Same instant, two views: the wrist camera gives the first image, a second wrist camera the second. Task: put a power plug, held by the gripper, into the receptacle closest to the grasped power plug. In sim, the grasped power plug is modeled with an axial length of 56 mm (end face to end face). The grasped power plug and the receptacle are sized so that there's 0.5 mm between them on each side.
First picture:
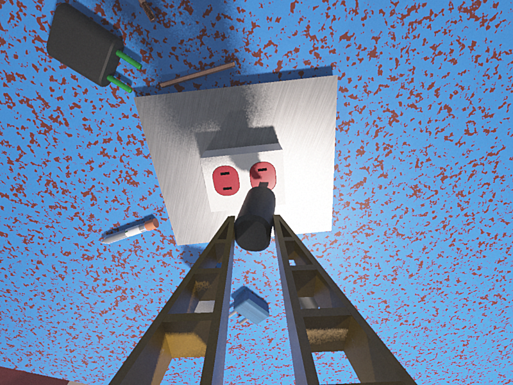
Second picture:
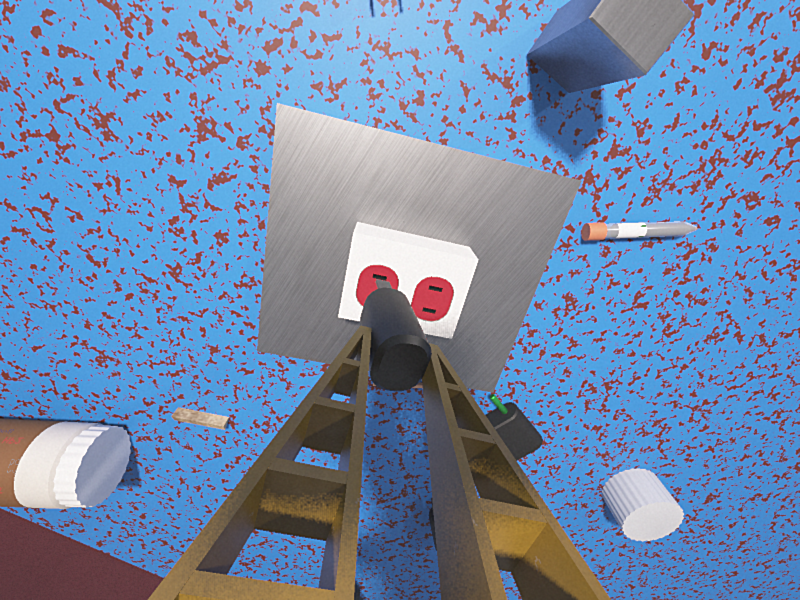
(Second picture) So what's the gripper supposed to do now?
Tilt the power plug's back end 10° left, pivoting on its tip. Roll it 4° counterclockwise, as seen from its back end. Shift the power plug 1 mm left and 4 mm to the far side. Then slide it straight in.
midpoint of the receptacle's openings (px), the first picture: [263, 177]
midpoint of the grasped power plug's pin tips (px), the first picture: [264, 190]
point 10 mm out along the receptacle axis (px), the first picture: [263, 182]
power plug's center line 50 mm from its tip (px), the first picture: [253, 229]
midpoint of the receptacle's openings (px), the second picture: [377, 288]
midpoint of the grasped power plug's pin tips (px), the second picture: [378, 293]
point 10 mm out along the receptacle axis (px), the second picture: [376, 296]
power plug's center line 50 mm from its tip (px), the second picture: [398, 356]
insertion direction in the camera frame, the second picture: [-0.03, -0.42, 0.91]
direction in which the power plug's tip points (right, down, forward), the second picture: [-0.19, -0.45, 0.87]
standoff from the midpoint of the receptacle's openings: 16 mm
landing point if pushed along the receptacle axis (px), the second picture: [379, 281]
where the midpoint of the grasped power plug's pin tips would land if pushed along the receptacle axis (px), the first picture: [263, 182]
